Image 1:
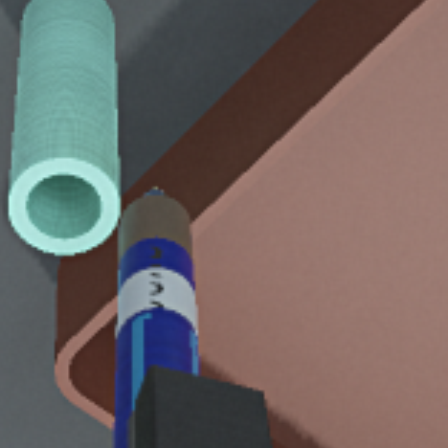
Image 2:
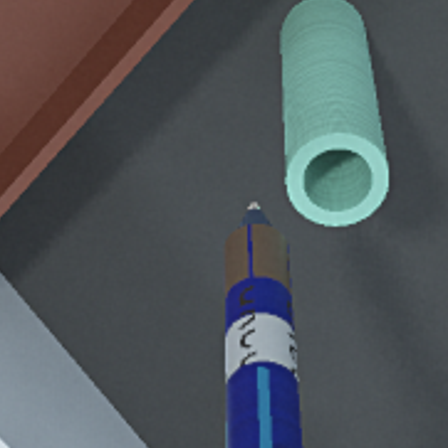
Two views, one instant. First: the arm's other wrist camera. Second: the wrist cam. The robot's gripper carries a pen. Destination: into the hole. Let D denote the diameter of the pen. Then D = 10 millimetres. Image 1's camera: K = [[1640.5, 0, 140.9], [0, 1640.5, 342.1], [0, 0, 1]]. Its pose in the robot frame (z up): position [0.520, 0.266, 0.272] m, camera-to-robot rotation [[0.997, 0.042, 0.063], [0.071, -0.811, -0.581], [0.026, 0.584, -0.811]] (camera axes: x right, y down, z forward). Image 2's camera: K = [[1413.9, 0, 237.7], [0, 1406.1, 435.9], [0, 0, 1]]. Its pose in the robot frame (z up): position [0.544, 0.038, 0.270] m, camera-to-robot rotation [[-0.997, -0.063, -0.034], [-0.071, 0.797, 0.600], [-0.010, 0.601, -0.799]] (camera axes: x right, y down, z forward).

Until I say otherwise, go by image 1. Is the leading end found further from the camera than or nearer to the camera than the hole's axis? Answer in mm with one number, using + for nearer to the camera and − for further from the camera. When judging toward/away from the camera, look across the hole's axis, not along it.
3.6
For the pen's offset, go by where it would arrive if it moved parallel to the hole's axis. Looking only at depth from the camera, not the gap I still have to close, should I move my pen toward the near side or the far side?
Toward the far side.
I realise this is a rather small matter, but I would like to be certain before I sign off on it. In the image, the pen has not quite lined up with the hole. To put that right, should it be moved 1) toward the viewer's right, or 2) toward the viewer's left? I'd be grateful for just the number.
2
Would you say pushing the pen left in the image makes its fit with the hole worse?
No
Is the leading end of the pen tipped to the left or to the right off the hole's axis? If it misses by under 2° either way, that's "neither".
neither
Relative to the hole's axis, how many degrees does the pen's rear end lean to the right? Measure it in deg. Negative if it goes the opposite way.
-1.5
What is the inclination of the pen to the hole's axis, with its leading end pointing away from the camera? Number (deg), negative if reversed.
6.2
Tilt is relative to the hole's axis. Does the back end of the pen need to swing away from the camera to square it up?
Yes
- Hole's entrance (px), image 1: [64, 206]
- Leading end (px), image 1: [154, 190]
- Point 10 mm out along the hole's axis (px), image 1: [63, 242]
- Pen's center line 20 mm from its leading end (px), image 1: [155, 250]
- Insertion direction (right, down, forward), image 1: [-0.03, -0.58, 0.81]
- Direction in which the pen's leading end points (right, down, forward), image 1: [0.00, -0.49, 0.87]
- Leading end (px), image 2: [254, 204]
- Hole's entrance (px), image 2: [337, 180]
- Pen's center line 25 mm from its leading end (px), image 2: [258, 298]
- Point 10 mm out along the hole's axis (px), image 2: [340, 209]
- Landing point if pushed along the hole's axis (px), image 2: [254, 200]
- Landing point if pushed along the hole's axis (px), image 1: [154, 184]
